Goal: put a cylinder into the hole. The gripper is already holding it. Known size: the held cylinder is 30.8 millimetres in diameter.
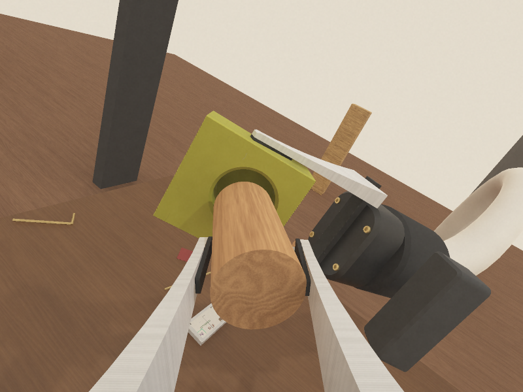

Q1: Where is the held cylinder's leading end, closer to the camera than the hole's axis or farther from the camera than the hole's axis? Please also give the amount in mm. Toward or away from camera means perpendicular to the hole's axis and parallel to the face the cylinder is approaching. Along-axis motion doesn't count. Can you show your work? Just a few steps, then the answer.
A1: Tip at [243, 209], hole at [243, 200]
Gap along the axis ≈ 4.5 mm
Pushed straight in, it lands at [243, 206]
Its miss has a component of 5.3 px farther from the camera
Scale that way ≈ 1.72 px/mm
Offset = 5.3 / 1.72 = 3.1 mm
So: 3.1 mm farther
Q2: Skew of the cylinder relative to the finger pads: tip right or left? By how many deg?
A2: 7° left
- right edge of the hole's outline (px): [275, 202]
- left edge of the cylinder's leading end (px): [213, 208]
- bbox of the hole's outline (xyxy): [211, 170, 275, 228]
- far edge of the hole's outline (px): [241, 229]
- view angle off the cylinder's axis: 25°
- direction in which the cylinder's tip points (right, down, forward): [-0.14, -0.35, 0.93]
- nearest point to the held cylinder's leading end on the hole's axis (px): [243, 204]
